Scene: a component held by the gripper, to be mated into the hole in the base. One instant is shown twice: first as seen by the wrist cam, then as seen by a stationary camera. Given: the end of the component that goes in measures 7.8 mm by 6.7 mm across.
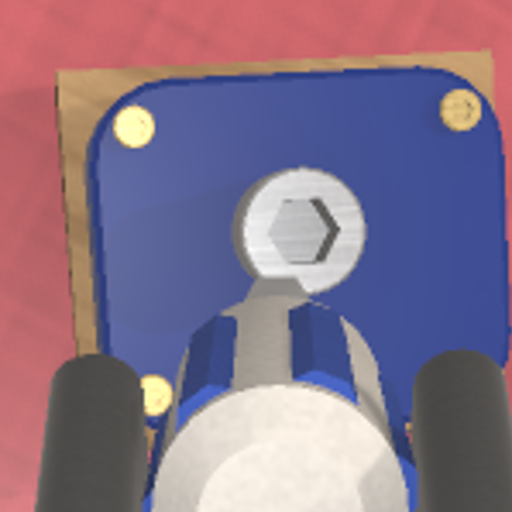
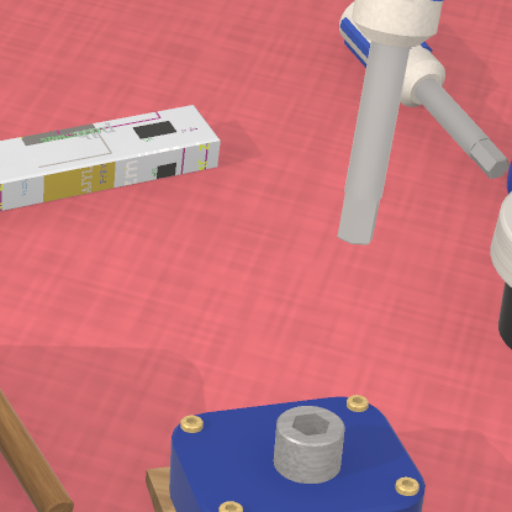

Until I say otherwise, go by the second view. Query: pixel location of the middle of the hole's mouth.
(310, 424)
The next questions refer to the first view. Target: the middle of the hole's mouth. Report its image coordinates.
(303, 231)
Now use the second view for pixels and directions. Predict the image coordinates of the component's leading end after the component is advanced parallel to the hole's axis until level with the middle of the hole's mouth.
(337, 400)
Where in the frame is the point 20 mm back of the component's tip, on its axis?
(371, 146)
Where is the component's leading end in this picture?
(354, 239)
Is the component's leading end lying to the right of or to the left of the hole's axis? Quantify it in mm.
Right, 5.2 mm
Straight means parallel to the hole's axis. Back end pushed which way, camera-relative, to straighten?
Toward the camera.
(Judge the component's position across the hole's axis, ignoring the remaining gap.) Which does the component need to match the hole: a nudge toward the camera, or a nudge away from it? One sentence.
It needs a nudge toward the camera.
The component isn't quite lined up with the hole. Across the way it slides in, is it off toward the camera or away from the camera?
away
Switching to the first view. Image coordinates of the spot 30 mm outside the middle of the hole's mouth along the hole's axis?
(342, 230)
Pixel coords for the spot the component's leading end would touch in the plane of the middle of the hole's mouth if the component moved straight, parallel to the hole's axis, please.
(234, 300)
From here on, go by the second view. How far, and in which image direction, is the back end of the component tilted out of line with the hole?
4° to the right
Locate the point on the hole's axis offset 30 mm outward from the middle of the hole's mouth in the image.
(322, 305)
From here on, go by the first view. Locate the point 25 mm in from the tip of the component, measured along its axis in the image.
(277, 355)
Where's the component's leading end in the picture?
(277, 310)
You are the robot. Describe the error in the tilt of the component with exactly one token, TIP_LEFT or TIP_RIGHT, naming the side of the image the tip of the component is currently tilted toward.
TIP_RIGHT
